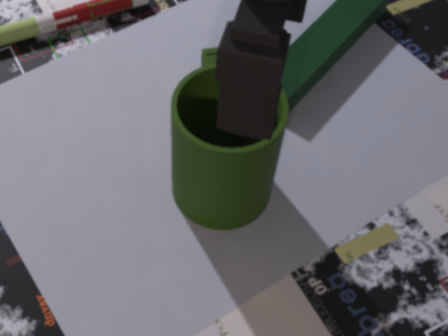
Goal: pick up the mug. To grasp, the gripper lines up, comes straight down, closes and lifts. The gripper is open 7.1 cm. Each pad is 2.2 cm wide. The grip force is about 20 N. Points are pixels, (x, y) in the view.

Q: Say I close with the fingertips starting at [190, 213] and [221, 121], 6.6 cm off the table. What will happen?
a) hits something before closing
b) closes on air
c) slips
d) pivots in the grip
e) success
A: e
